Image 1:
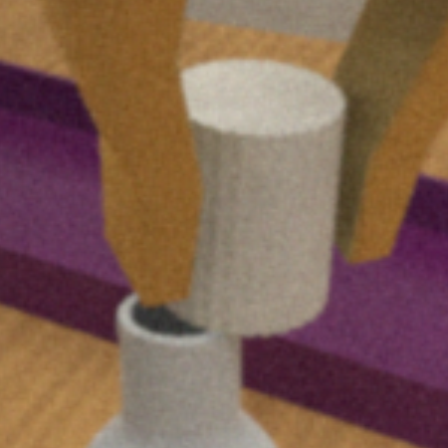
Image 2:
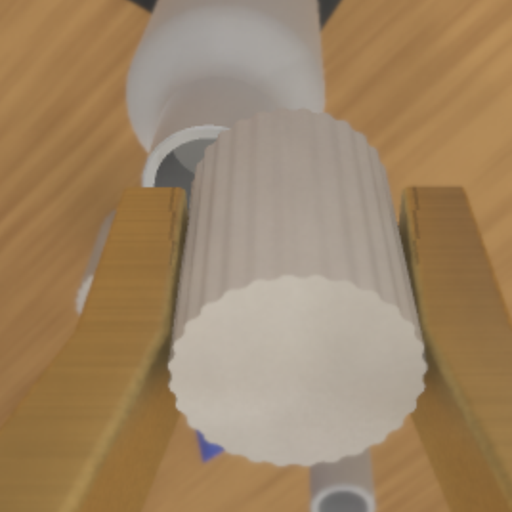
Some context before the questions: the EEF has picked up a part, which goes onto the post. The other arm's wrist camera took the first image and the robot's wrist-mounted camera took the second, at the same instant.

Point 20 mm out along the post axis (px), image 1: (178, 177)
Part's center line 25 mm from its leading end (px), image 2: (296, 342)
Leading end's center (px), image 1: (243, 290)
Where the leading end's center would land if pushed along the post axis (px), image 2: (290, 188)
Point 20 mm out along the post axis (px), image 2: (194, 289)
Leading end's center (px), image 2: (290, 194)
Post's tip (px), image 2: (211, 189)
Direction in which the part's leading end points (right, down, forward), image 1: [-0.10, 0.86, 0.51]
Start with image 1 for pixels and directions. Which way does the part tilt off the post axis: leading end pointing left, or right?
Left
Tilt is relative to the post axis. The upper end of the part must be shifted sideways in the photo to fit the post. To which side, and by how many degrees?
Left, 3°
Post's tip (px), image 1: (179, 311)
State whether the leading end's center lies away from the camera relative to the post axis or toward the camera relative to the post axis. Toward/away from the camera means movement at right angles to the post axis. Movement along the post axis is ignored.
Away
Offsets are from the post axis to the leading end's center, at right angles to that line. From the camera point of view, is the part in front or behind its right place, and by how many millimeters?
Behind, 3.7 mm
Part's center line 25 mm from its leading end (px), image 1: (254, 126)
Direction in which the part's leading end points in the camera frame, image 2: [-0.02, -0.48, 0.88]
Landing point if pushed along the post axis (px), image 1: (243, 297)
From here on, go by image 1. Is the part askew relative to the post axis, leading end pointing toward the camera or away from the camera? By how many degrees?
Away, 3°
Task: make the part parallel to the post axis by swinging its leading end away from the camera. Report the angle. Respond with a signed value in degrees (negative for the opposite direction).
-3
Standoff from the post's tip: 1.2 mm
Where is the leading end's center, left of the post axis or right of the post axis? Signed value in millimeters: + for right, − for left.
8.6
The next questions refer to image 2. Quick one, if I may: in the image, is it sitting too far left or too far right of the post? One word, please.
right
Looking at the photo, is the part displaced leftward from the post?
No
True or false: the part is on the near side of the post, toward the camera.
True
